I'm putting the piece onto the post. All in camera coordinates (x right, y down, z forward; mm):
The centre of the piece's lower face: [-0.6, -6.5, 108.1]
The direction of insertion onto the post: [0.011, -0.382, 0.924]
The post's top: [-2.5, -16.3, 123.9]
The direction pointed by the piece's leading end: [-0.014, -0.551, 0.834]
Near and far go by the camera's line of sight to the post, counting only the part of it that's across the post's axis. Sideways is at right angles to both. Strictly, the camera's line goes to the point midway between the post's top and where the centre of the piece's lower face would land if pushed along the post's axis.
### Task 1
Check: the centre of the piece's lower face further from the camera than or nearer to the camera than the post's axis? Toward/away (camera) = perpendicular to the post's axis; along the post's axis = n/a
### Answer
further
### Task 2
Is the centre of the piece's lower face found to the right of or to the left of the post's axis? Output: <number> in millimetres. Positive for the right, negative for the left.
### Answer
2
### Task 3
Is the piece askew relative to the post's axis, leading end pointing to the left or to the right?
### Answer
left
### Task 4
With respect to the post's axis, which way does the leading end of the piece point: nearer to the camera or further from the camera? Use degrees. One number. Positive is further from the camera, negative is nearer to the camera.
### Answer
-10.9
